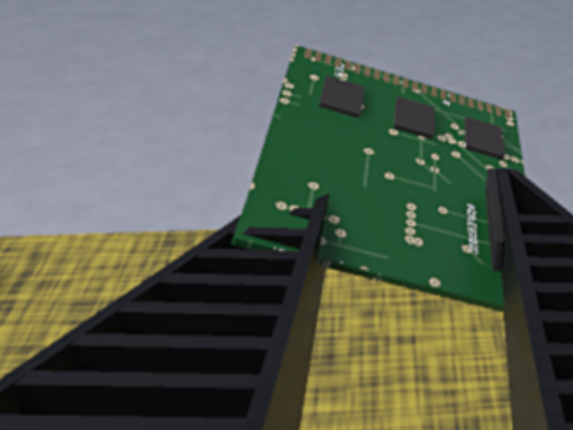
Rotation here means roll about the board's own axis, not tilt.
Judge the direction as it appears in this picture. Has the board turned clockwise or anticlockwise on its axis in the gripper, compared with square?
clockwise

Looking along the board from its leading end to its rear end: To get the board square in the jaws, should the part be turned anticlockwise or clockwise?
clockwise

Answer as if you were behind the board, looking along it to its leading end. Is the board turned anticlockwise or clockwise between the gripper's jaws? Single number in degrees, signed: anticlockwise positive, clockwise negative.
-17

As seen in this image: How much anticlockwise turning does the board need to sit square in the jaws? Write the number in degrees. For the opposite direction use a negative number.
17
